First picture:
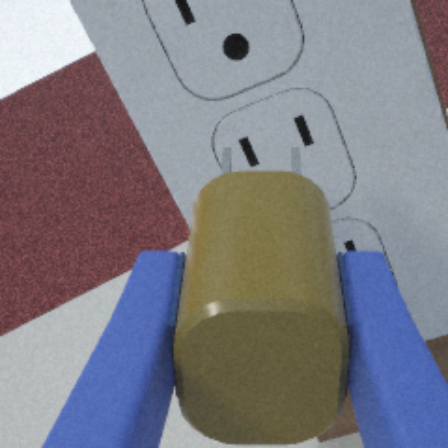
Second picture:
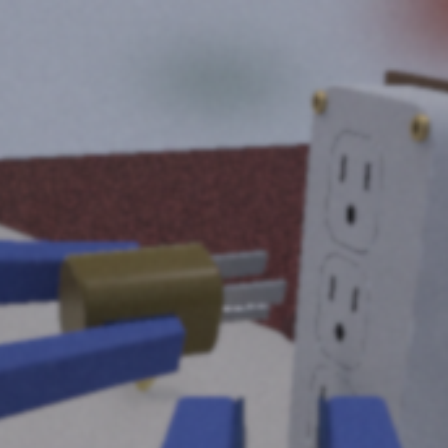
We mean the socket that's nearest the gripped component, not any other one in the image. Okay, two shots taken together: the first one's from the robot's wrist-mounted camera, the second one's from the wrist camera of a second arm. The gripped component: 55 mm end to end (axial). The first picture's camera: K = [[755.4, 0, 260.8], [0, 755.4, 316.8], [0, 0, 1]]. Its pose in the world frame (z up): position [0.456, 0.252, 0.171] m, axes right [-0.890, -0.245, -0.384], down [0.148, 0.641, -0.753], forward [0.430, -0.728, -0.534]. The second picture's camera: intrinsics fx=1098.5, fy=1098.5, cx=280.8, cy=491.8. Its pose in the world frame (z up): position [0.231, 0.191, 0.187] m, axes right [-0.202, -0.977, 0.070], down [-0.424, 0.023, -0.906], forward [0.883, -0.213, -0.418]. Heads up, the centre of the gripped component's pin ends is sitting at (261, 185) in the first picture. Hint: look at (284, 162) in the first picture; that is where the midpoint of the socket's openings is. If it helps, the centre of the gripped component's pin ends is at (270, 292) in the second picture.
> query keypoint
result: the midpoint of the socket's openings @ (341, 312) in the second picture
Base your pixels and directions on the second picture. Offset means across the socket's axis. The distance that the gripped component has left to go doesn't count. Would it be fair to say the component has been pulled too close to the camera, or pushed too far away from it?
pushed
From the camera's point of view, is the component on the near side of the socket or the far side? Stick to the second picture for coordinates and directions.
The far side.
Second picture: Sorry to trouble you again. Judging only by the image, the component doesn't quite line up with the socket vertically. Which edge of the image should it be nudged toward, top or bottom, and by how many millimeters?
Bottom, 7 mm
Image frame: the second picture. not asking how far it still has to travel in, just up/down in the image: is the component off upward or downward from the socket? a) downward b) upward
b
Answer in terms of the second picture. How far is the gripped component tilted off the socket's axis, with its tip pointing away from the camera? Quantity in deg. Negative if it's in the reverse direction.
-1.3
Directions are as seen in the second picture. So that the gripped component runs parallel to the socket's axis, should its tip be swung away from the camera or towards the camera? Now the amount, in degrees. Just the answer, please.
Away, 1.3°
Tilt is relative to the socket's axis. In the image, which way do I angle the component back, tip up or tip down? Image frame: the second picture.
Tip down
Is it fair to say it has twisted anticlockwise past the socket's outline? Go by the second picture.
No
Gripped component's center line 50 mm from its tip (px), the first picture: (261, 358)
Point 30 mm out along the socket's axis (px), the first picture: (287, 229)
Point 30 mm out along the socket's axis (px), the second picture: (243, 318)
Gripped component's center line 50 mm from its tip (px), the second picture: (90, 311)
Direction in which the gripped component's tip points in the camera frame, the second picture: [0.90, -0.17, 0.40]
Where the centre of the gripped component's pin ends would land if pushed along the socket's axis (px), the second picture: (338, 288)
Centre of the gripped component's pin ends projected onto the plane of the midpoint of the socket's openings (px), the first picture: (262, 143)
